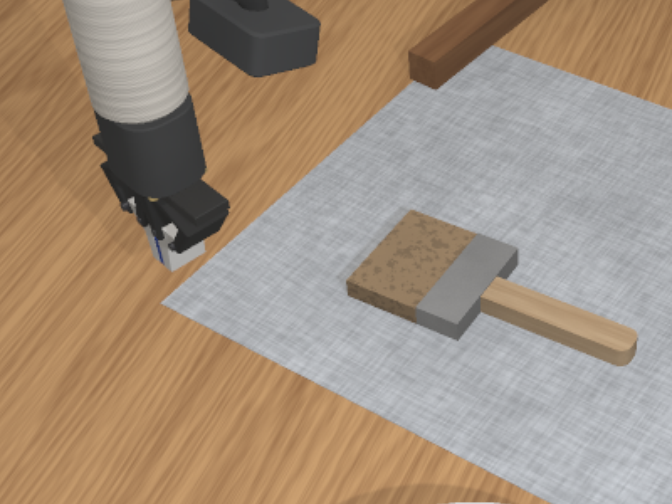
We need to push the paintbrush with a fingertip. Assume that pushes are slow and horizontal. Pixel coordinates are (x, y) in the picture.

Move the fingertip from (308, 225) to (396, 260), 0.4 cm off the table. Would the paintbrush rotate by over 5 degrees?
No
